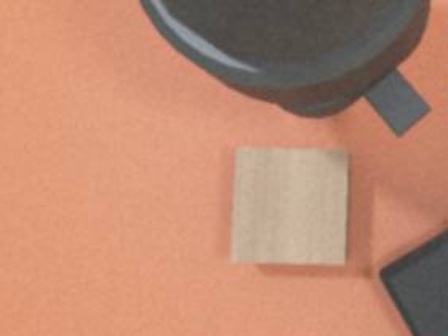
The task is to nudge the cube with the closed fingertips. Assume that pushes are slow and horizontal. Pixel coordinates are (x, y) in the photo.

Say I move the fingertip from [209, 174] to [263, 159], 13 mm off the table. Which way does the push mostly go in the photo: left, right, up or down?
right

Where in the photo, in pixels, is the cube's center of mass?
[295, 205]

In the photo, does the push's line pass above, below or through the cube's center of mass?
Above it

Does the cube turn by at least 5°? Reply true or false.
true
